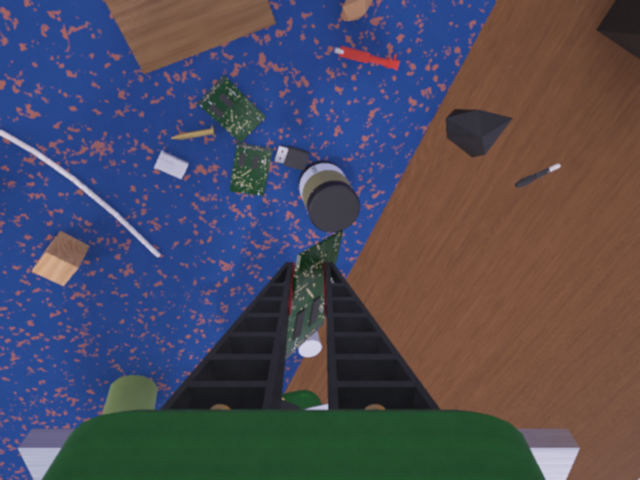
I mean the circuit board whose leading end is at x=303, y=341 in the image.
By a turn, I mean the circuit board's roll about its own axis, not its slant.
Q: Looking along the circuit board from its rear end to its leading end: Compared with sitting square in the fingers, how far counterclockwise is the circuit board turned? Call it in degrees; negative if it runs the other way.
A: -30
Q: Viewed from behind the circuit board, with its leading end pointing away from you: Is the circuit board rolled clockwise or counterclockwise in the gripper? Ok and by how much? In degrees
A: 30° clockwise
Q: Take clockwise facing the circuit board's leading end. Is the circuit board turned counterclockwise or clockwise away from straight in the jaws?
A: counterclockwise
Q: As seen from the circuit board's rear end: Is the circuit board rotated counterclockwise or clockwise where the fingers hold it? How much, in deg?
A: 30° clockwise
